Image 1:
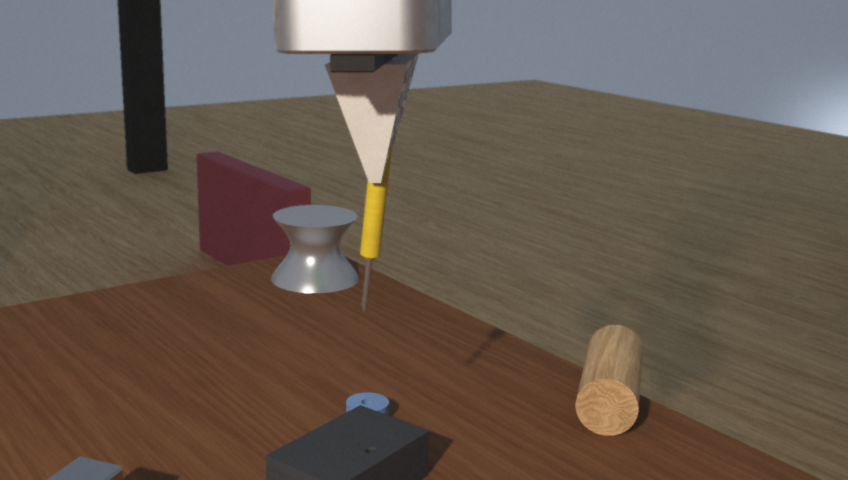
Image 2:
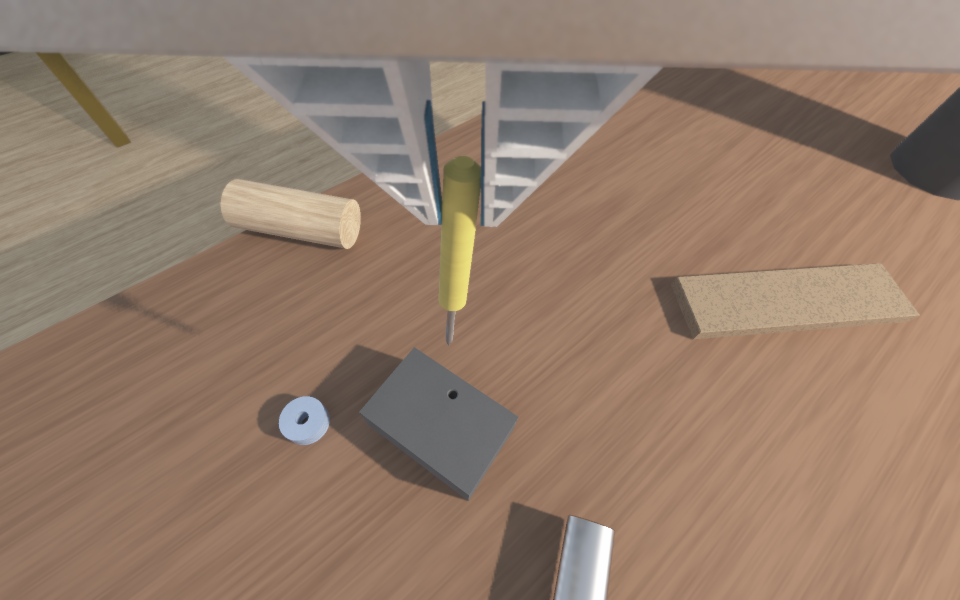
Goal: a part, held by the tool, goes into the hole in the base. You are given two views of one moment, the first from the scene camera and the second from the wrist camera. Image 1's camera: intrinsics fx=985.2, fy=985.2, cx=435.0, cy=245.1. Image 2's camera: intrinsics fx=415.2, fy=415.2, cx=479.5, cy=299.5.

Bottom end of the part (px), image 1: [363, 312]
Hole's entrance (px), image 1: [370, 450]
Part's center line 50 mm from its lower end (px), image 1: [375, 199]
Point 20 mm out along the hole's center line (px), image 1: [371, 408]
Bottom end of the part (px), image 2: [448, 345]
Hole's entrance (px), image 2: [452, 394]
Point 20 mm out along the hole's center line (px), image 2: [451, 379]
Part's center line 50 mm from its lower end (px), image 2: [457, 243]
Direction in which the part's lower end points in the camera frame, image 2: [-0.10, 0.59, 0.80]
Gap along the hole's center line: 64 mm
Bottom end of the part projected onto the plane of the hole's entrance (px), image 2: [452, 402]
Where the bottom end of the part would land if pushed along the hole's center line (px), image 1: [361, 450]
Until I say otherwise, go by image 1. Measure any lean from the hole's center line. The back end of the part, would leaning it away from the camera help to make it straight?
Yes
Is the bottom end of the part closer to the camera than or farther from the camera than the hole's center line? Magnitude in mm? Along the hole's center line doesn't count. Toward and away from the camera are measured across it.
0 mm
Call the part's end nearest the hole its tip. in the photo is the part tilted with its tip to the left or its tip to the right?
left
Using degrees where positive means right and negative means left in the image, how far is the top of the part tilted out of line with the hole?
5°
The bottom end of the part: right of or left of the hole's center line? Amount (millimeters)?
Left, 4 mm
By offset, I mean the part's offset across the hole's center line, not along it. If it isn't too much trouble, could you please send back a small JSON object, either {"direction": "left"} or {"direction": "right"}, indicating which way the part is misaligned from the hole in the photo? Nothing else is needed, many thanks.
{"direction": "left"}
